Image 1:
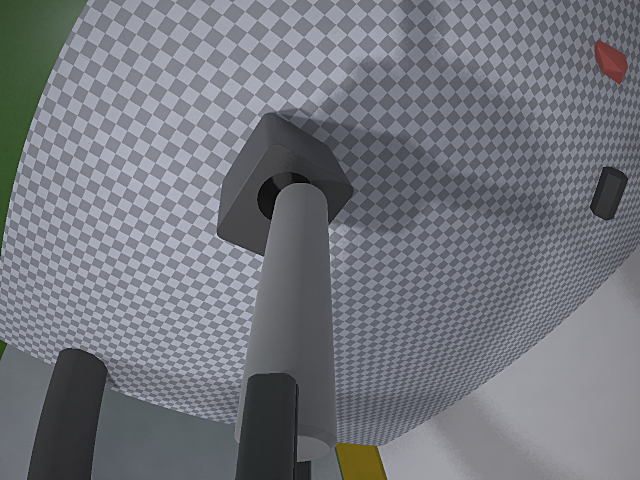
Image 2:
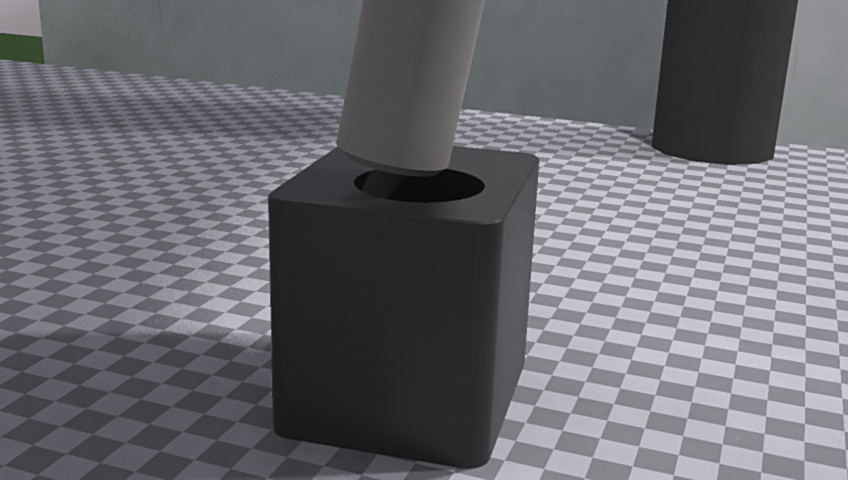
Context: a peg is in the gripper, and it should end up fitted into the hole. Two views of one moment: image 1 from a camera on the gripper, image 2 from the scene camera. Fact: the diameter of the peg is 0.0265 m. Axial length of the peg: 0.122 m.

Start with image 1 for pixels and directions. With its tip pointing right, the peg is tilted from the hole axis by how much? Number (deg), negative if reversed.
+10
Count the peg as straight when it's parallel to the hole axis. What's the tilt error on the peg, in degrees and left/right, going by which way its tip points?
10° right
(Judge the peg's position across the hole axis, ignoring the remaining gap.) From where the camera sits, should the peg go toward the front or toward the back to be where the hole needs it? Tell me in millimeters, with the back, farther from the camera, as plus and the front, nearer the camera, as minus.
-2.1 mm
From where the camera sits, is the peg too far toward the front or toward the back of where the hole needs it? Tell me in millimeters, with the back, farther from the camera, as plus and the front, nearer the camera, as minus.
+2.1 mm
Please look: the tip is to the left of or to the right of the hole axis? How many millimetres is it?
right, 6.7 mm
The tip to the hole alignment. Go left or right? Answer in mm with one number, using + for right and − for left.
-6.7
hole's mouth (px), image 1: x=286, y=198
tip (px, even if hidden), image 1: x=301, y=204
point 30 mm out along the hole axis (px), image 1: x=293, y=231
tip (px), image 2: x=390, y=162
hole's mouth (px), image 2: x=419, y=183
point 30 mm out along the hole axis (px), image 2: x=423, y=55
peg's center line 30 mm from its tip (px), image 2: x=417, y=32
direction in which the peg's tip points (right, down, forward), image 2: [-0.20, 0.94, 0.28]
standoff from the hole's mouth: 5.4 mm
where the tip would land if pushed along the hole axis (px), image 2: x=390, y=184
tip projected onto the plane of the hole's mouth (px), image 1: x=300, y=199
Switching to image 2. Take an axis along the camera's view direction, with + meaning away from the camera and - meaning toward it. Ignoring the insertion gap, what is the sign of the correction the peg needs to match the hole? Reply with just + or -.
+
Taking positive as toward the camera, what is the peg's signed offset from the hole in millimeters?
+1.6 mm
